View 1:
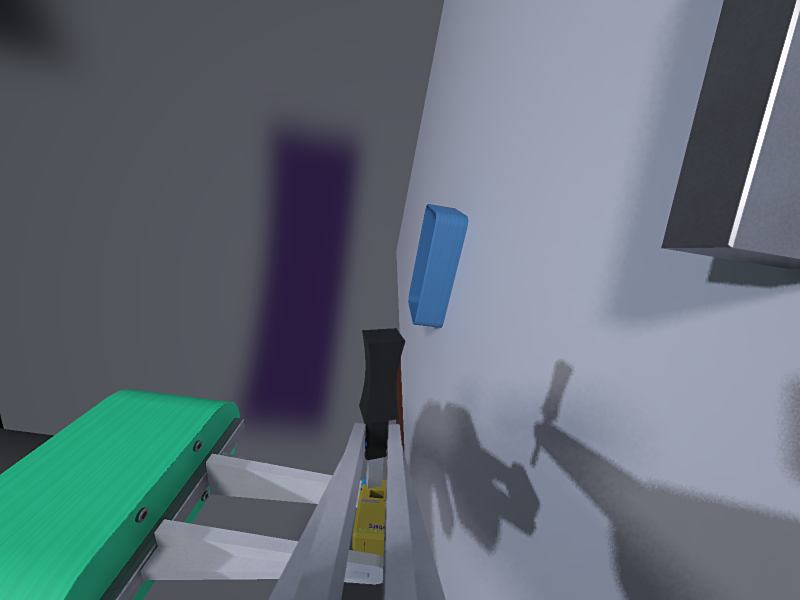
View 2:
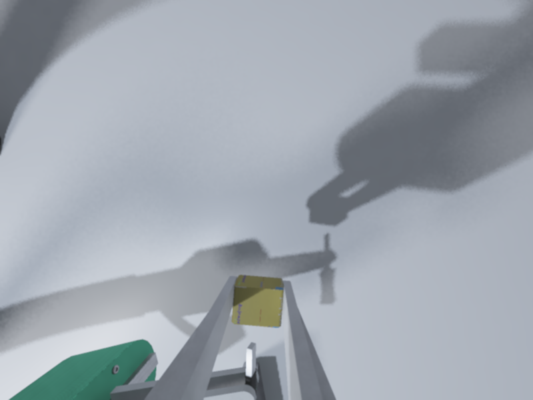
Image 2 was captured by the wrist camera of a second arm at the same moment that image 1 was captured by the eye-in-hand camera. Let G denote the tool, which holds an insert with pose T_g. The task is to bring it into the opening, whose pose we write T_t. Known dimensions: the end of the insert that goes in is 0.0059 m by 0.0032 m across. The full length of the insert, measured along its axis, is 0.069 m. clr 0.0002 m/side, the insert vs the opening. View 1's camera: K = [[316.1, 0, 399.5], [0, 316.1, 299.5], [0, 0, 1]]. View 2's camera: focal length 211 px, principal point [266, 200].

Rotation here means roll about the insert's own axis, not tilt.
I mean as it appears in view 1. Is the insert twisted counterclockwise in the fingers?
yes
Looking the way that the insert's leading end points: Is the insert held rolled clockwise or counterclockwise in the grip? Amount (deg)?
counterclockwise, 17°
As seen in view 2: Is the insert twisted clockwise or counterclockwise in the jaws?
clockwise
